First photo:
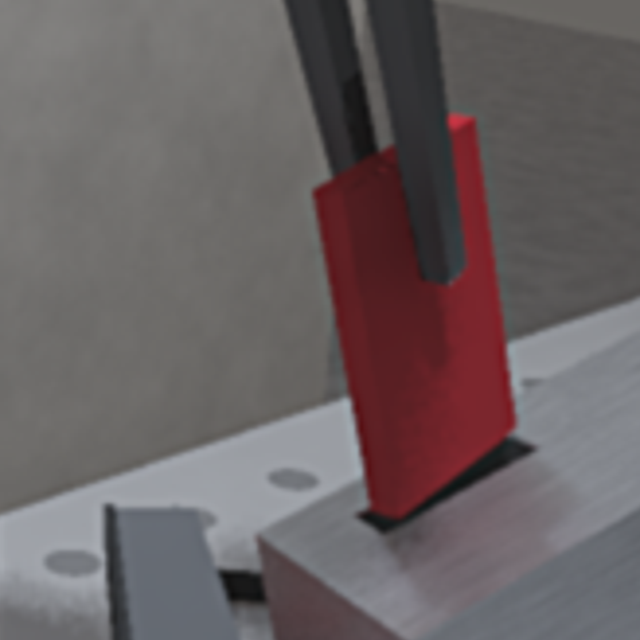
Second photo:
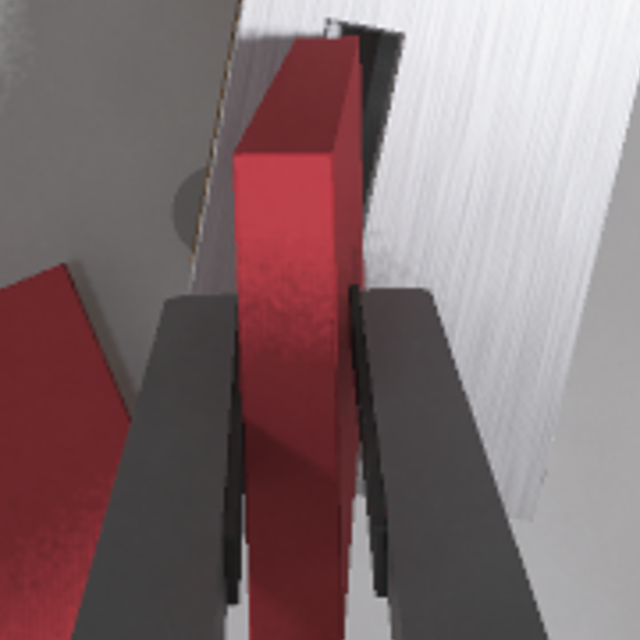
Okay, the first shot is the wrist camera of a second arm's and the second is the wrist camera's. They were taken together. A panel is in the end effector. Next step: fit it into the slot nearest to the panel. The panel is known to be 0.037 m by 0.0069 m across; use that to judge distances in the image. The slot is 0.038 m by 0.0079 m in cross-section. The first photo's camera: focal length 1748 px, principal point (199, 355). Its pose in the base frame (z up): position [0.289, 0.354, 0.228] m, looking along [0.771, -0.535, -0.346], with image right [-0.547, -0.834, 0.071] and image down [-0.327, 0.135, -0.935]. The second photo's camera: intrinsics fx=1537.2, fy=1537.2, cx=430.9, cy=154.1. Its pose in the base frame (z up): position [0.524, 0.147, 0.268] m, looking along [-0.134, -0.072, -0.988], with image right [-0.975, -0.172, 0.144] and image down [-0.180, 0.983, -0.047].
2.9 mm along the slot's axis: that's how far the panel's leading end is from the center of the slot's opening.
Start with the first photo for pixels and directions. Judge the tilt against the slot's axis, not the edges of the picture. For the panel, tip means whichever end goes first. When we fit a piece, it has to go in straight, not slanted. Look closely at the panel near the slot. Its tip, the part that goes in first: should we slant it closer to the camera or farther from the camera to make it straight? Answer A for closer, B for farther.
B

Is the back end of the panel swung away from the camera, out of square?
Yes

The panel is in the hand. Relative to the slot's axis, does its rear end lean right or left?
left

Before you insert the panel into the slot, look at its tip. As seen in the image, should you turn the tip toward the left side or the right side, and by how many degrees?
The left side, 2 degrees

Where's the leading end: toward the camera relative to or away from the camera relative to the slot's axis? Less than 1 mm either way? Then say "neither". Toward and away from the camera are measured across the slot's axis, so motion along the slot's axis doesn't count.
neither

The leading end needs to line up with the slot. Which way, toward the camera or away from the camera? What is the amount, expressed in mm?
0.0 mm

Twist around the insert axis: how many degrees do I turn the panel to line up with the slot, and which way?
12°, clockwise

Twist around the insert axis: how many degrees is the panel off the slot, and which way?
12°, counterclockwise

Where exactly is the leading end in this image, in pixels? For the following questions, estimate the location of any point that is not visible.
(446, 468)

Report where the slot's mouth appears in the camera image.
(448, 481)

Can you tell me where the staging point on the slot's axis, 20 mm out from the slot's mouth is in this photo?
(438, 391)

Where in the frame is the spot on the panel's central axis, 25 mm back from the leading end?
(427, 351)

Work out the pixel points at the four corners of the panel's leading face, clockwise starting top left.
(370, 511), (489, 421), (518, 428), (399, 520)

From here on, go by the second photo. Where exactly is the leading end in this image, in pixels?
(331, 201)

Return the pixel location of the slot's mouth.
(332, 193)

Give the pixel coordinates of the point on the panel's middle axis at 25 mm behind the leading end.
(319, 261)

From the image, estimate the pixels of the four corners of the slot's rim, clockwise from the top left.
(330, 23), (400, 36), (334, 355), (267, 344)

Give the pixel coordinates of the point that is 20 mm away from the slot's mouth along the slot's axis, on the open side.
(338, 242)

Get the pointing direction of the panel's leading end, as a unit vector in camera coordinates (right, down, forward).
[-0.02, -0.20, 0.98]

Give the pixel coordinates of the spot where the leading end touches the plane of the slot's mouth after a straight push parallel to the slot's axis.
(330, 194)

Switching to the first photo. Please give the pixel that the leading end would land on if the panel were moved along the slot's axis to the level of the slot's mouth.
(447, 481)
